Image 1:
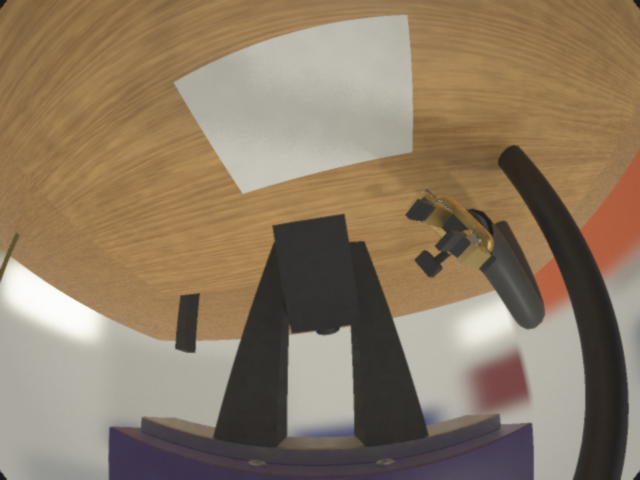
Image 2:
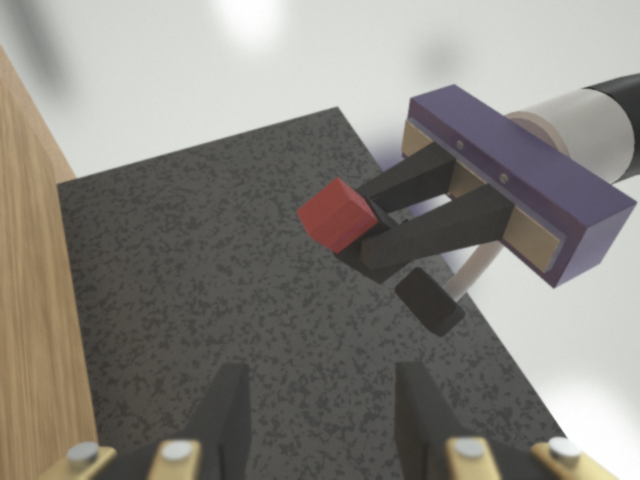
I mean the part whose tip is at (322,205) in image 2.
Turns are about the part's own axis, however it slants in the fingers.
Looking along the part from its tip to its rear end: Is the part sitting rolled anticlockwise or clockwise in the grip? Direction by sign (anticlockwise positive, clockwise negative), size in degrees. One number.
-9

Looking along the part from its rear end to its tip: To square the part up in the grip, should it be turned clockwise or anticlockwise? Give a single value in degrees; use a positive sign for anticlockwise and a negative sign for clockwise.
-9

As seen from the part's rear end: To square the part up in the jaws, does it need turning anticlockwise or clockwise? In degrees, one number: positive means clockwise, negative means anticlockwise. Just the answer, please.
9

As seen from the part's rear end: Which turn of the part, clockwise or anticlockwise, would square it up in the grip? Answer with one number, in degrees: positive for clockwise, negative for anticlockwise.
9

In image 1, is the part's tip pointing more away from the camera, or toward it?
away

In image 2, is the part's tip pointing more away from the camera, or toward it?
toward
